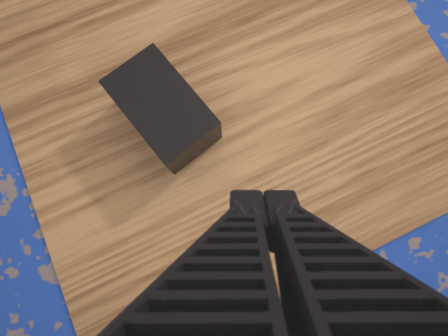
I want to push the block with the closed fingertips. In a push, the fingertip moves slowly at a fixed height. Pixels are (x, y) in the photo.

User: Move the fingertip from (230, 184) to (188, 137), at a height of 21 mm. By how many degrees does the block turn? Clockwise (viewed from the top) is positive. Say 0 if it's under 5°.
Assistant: 0
